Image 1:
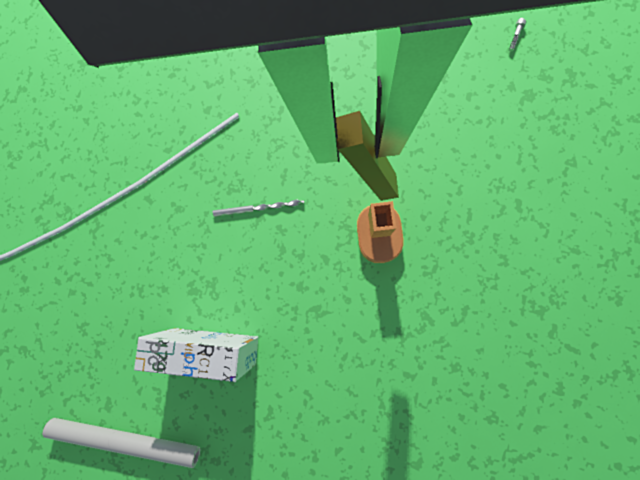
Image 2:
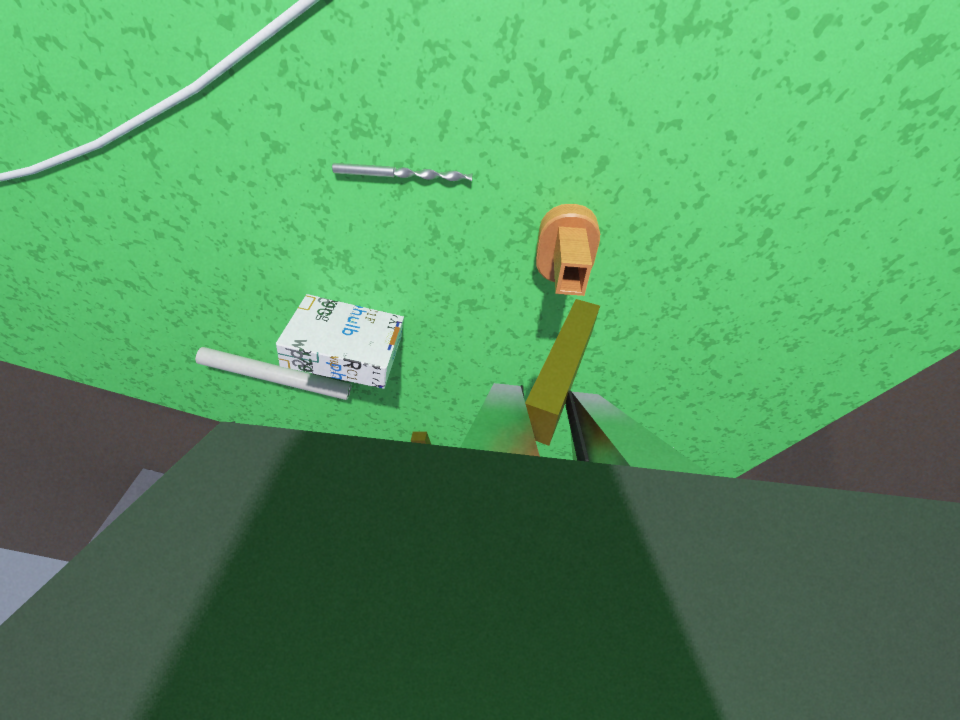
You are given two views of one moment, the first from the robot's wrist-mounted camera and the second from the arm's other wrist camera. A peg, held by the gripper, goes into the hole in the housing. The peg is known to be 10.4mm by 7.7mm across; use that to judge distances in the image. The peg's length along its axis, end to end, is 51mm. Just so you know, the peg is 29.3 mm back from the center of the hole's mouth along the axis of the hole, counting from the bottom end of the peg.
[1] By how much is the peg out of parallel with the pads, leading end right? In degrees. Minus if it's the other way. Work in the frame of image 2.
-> 18

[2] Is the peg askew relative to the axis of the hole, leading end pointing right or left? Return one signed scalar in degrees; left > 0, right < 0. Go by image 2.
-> -15

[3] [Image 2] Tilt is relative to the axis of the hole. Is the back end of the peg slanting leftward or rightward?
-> It slants leftward.

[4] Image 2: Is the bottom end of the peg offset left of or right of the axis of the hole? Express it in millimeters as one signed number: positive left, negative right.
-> -2.1

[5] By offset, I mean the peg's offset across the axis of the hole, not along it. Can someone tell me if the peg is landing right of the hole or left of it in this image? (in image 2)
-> It's landing right of it.

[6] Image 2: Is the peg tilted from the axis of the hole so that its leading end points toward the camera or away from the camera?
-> Away

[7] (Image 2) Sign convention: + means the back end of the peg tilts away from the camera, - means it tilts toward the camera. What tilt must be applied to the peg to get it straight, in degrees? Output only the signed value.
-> +12

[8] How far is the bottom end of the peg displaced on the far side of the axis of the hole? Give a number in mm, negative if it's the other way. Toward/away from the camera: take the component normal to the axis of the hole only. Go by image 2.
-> -6.0

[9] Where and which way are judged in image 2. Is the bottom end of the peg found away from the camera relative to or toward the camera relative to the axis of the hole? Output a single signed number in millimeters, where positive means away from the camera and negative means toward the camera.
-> -6.0
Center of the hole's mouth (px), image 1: [383, 216]
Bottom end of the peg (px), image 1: [388, 187]
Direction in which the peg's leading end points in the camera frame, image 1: [0.39, 0.19, 0.90]
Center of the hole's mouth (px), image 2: [573, 279]
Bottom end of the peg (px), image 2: [584, 316]
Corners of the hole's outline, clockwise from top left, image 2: [565, 266], [587, 268], [581, 292], [560, 290]
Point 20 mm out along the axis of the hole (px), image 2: [577, 313]
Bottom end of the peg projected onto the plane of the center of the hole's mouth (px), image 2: [577, 265]
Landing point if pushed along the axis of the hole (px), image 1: [382, 203]

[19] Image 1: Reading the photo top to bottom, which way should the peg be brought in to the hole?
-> Toward the bottom

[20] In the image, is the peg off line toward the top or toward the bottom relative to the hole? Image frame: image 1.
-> Toward the top
